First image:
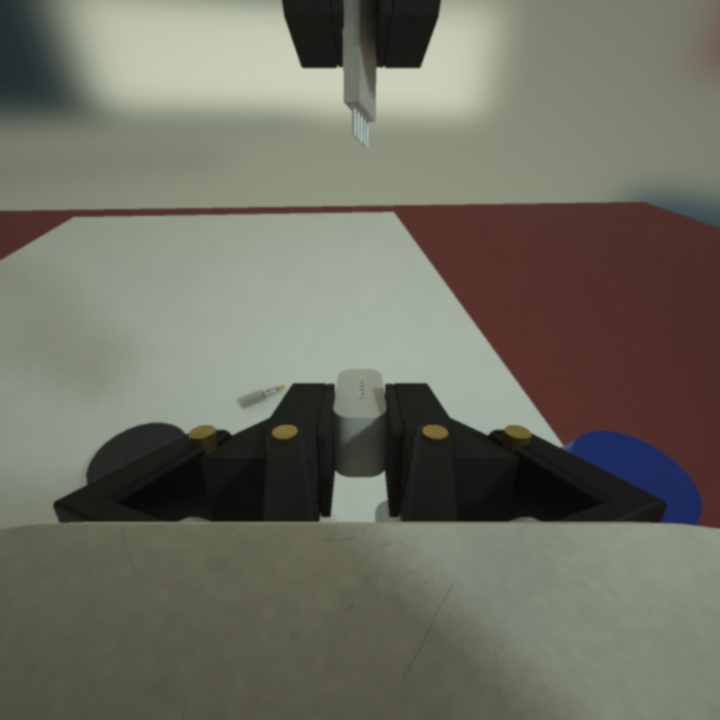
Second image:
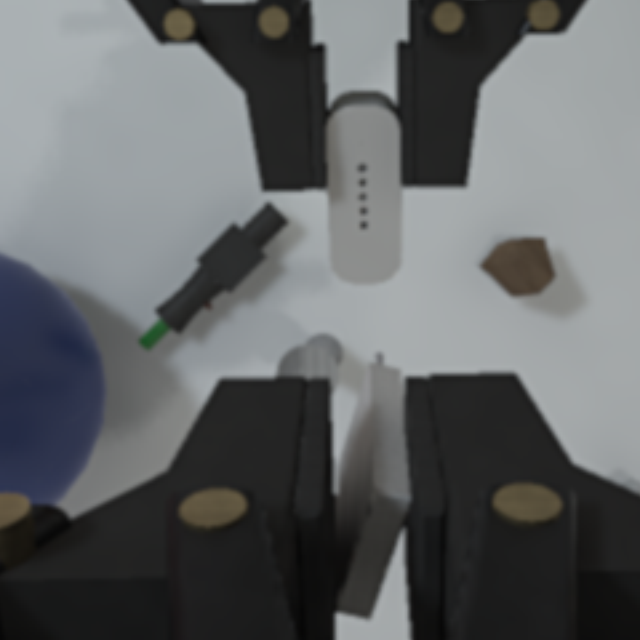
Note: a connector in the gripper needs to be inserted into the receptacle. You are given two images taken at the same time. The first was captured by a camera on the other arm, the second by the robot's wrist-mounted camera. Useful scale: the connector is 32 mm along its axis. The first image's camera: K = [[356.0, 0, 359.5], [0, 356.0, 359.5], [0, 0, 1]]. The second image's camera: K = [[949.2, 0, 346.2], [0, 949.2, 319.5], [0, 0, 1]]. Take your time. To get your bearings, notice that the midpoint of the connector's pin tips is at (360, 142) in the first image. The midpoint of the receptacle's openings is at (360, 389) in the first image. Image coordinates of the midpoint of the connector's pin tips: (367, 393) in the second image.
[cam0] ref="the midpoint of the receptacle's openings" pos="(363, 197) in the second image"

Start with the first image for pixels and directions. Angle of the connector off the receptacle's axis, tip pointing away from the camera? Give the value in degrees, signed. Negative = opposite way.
0
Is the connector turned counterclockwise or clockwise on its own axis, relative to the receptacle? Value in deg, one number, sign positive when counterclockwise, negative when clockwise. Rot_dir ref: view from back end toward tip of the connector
-17
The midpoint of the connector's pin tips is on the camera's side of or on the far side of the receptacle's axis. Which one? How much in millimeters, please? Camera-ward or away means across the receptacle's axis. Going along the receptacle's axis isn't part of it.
far side, 8.0 mm
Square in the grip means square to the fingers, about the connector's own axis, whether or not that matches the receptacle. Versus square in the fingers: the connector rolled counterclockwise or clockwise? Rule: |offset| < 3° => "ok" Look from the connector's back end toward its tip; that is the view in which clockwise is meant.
clockwise
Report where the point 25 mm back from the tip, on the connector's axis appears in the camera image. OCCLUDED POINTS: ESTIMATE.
(360, 7)
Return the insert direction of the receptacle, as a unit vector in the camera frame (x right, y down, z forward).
[0.00, 0.95, 0.32]
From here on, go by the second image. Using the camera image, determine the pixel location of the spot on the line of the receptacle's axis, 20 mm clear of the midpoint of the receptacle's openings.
(364, 231)
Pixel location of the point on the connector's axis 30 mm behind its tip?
(372, 546)
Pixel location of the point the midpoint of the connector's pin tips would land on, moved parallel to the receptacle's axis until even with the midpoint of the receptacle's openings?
(364, 241)
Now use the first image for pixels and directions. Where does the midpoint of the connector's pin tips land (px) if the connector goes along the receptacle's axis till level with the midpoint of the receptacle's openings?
(360, 378)
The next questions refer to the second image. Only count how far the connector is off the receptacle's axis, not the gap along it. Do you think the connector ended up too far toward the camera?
No
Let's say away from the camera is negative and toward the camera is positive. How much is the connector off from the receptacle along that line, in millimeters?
-8.0 mm
